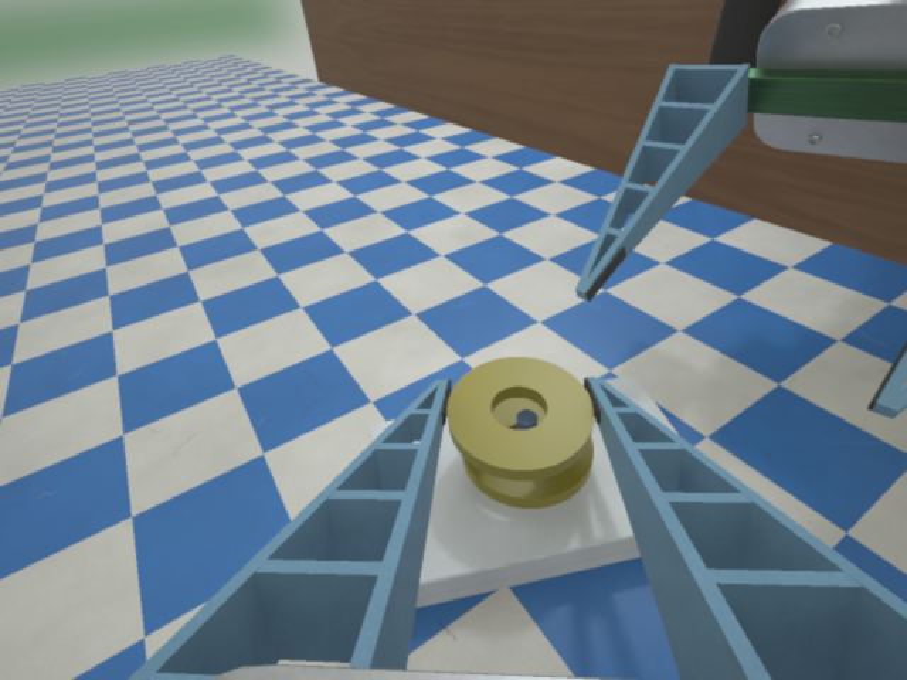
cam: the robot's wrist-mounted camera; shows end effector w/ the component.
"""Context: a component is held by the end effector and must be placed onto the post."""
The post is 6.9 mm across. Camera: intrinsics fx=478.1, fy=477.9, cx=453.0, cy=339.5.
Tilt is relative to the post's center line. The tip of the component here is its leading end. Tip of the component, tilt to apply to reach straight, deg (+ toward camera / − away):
4°

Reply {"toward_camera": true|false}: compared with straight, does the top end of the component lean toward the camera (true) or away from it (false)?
{"toward_camera": true}

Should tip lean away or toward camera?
toward

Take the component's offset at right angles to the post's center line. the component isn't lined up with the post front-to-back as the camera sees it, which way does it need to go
back, away from the camera

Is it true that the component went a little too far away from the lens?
No

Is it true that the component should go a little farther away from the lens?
Yes

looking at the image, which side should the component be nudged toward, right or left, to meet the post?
right
